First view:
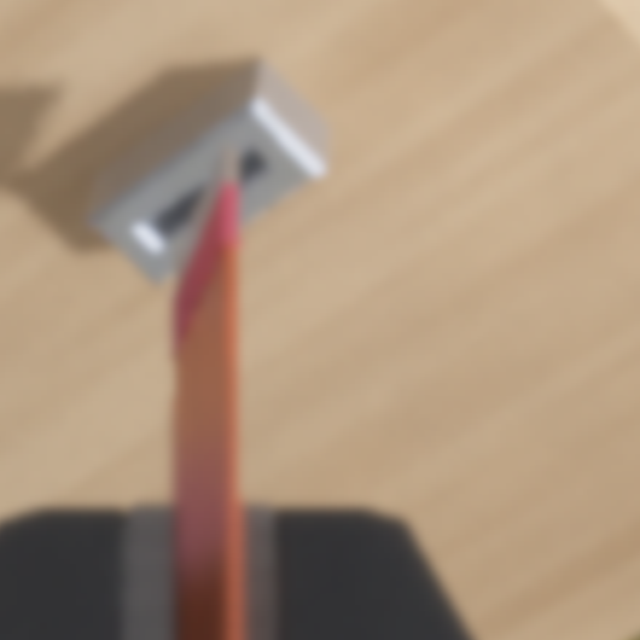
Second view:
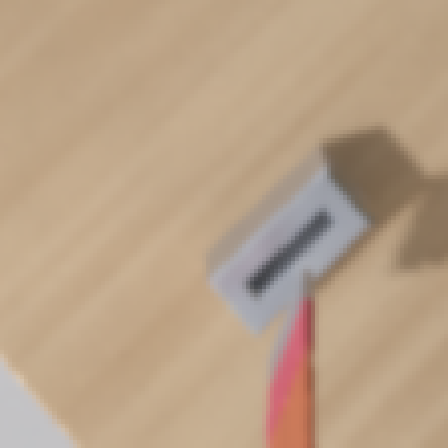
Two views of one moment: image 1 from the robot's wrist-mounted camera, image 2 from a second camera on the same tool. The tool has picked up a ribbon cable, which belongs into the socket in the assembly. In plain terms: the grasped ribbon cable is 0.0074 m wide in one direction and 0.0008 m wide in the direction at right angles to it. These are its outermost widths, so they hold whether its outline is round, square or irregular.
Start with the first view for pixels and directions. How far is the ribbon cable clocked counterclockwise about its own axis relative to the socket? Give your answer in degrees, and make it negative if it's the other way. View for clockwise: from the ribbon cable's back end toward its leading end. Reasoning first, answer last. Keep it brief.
Across its leading end, its midline runs from [198, 201] to [213, 206]
Matched to the socket, that would run from [200, 198] to [211, 208]
So it's rolled about 28° counterclockwise
Answer: +28
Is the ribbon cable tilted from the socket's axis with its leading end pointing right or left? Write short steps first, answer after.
Leading end at [206, 203]
30 mm back along its center line: [203, 548]
If it were straight, that would be at [145, 581]
The difference has a component of 51.9 px right
At about 23.37 px/mm, that's 51.9 / 23.37 = 2.2 mm
Its back end leans asin(2.2 / 30) = 4° that way, so its leading end points left
Answer: Left
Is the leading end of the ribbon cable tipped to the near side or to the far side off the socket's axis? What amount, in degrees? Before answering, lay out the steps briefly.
If it were straight, the ribbon cable would be seen about 33° from end-on
It's seen about 29° from end-on
Its back end leans 33 - 29 = 4° to the near side, so its leading end points to the far side
Answer: Far side, 4 deg
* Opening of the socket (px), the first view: [204, 199]
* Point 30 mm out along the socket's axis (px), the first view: [145, 559]
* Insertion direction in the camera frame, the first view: [0.07, -0.52, 0.85]
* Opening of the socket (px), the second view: [292, 253]
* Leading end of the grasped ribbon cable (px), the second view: [290, 316]
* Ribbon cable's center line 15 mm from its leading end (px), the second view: [291, 439]
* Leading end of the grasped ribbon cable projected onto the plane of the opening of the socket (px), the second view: [285, 289]
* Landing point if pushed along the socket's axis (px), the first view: [213, 159]
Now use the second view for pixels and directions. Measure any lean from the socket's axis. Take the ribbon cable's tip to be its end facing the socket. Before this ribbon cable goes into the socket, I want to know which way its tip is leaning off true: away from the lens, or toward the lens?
Toward the lens
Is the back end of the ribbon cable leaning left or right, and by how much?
Left, 5°
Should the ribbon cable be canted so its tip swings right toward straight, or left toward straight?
Left
